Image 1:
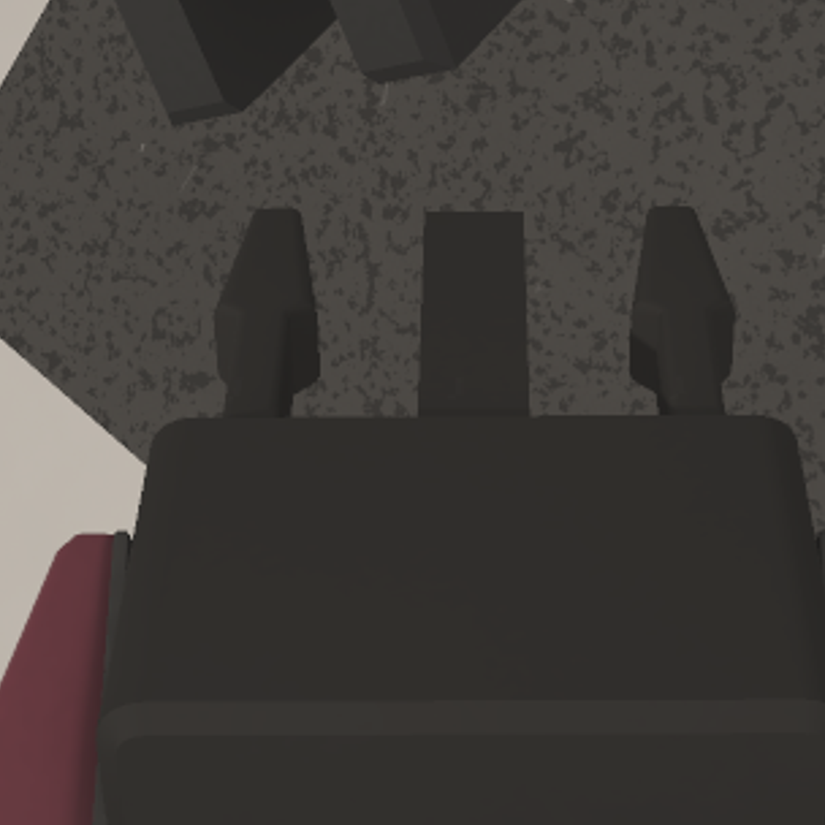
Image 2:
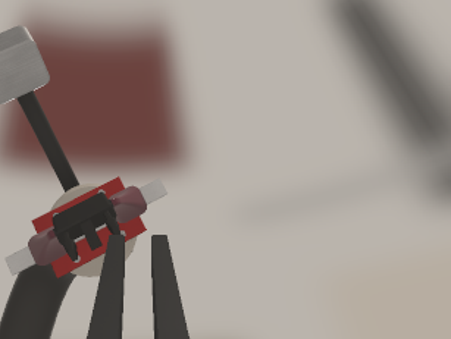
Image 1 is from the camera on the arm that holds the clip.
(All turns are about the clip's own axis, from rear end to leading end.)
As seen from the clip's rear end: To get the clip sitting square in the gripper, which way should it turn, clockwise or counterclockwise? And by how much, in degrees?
0 degrees
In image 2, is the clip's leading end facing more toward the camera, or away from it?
Toward
